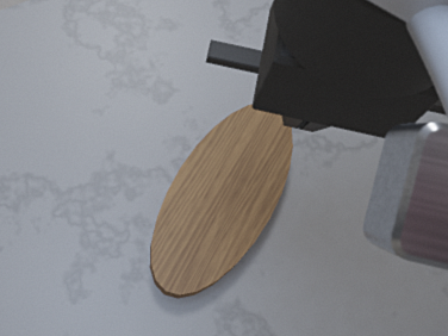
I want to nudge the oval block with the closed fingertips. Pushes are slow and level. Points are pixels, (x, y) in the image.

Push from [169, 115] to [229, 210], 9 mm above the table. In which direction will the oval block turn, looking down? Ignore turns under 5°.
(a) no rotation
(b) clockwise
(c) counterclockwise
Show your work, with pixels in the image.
In the image, it goes mostly down.
The center of mass is at [222, 195].
The push's line passes through the center of mass.
Pushing down, through the center of mass, slides it with almost no turn.
Answer: a
